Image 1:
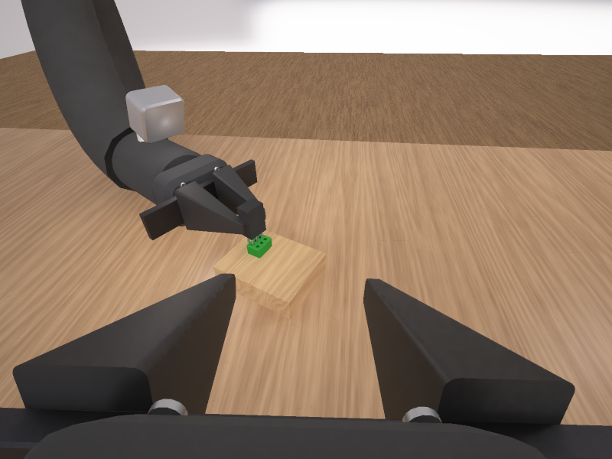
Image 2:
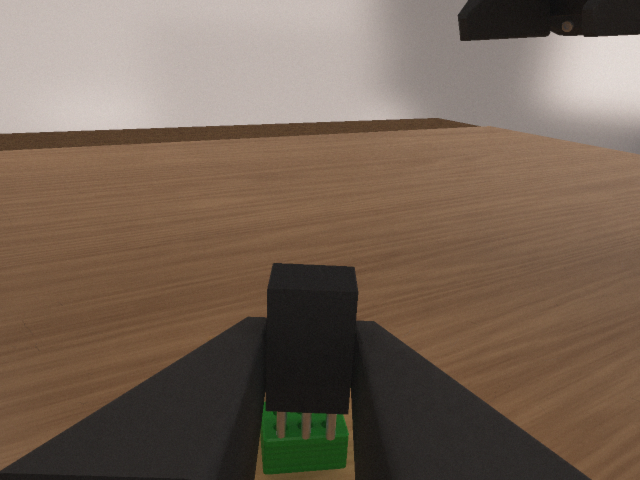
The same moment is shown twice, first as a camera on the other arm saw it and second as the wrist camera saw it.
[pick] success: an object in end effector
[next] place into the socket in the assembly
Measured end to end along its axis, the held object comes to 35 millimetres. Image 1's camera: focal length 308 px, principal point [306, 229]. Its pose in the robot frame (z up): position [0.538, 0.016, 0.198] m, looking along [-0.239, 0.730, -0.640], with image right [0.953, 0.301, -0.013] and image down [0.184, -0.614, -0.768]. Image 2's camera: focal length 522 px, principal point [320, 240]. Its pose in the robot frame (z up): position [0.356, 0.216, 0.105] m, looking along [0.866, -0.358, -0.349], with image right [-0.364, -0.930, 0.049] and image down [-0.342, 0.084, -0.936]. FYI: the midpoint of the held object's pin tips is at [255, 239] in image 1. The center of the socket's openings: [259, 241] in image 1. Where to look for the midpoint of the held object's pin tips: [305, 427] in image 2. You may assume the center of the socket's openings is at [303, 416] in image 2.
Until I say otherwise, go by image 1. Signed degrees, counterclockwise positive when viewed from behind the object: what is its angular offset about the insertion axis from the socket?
-9

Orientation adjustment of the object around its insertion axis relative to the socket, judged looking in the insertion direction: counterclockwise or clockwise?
counterclockwise

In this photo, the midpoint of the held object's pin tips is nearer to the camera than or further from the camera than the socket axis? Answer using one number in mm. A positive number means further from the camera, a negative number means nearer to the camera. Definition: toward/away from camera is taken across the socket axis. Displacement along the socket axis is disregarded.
2.4

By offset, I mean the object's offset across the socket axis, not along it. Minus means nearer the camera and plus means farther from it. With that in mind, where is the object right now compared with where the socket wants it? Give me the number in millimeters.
+2.4 mm
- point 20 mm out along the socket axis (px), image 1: [256, 222]
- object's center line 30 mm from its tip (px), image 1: [250, 210]
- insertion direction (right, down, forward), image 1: [0.01, 0.77, 0.64]
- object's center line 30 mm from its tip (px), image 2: [312, 300]
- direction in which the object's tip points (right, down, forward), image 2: [-0.05, 0.94, 0.35]
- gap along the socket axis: 0.1 mm
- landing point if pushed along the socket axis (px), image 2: [305, 428]
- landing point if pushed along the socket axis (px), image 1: [255, 240]
